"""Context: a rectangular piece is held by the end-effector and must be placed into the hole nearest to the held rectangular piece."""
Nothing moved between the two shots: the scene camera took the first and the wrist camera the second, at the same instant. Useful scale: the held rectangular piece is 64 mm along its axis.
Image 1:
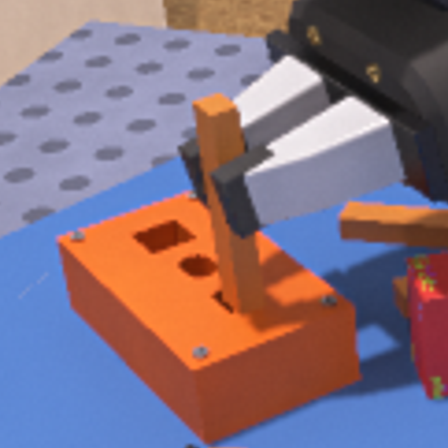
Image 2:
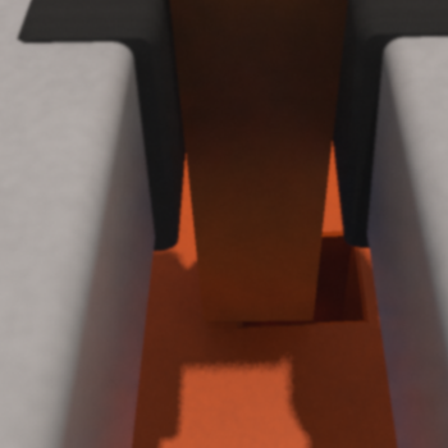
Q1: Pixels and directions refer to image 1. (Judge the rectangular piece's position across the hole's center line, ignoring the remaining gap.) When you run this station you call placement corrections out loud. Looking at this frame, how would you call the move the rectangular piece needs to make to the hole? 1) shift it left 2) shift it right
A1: 1
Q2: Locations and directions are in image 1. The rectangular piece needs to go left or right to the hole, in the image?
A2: Left
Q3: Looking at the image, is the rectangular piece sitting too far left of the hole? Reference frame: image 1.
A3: No
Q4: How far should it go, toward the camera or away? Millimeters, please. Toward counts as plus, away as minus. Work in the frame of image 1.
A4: -3.9 mm
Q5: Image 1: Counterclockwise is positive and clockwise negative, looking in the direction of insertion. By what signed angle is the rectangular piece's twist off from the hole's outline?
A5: -2°
